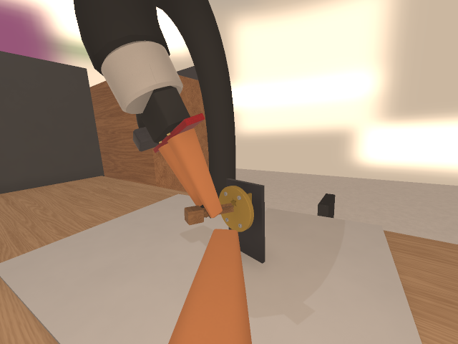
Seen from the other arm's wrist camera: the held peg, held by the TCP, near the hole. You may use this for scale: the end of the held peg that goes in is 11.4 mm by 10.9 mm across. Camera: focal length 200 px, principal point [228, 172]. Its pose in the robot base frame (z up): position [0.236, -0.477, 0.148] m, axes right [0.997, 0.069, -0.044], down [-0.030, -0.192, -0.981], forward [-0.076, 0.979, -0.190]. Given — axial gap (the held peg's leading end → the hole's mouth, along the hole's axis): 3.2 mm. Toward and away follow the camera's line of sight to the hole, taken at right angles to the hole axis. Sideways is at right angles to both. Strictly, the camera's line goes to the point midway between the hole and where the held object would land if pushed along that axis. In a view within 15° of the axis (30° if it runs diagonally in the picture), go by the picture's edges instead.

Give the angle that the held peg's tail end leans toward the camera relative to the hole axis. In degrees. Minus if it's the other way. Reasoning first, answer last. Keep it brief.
If it were straight, the held peg would be seen about 51° from end-on
It's seen about 61° from end-on
Its tail end leans 61 - 51 = 10° away from the camera, so its tip points toward the camera
Answer: -10

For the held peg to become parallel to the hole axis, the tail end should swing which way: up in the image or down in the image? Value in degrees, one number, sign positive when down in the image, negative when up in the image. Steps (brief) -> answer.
Tip at [232, 207]
50 mm back along its center line: [194, 214]
If it were straight, that would be at [198, 220]
The difference has a component of 6.5 px up in the image
At about 0.91 px/mm, that's 6.5 / 0.91 = 7.1 mm
Its tail end leans asin(7.1 / 50) = 8° that way, so its tip points down in the image
Answer: 8

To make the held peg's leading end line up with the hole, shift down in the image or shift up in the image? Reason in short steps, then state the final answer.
Tip at [232, 207], hole at [233, 202]
Gap along the axis ≈ 3.2 mm
Pushed straight in, it lands at [233, 206]
Its miss has a component of 4.1 px down in the image
Scale that way ≈ 0.8 px/mm
Offset = 4.1 / 0.8 = 5.1 mm
Answer: up

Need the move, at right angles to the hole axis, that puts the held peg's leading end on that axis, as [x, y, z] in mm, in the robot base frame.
[-0.1, 0.1, 5.7]

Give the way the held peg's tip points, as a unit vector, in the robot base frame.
[0.83, 0.55, -0.05]

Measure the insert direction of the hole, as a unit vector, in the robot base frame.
[0.69, 0.72, 0.00]

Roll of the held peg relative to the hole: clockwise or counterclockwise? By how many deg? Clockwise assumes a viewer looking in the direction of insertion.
Can't tell exactly from this view: somewhere between 32° clockwise and 9° counterclockwise. I'd look again from closer, or from another side.
